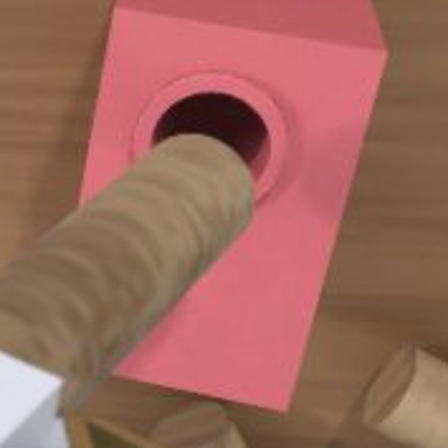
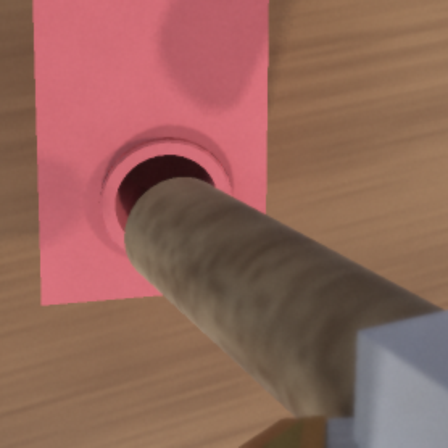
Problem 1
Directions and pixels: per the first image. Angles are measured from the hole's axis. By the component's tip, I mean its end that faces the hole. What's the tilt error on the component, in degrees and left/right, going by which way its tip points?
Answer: 18.4° right
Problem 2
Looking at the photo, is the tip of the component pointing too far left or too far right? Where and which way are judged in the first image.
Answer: It's pointing too far right.
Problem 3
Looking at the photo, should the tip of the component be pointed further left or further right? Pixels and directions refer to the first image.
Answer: It should be pointed further left.
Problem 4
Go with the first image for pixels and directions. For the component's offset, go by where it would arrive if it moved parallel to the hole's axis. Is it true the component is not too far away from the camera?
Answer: No
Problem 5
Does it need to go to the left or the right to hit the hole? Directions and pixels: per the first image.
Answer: right
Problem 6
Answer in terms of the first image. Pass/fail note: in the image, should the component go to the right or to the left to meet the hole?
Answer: To the right
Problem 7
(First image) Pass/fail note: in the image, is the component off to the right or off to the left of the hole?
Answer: Off to the left
